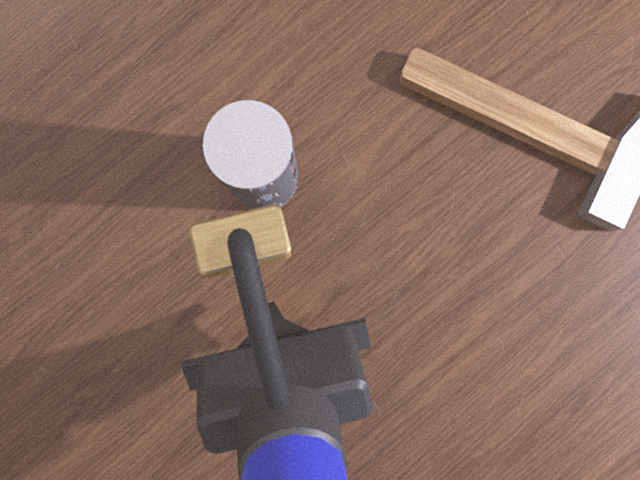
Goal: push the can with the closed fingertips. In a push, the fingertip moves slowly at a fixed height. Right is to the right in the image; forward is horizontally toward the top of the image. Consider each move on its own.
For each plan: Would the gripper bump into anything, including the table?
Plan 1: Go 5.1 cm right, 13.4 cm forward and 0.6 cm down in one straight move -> Yes.
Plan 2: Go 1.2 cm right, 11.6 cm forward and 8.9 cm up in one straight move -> Yes.
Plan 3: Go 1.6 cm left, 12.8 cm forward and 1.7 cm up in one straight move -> Yes.
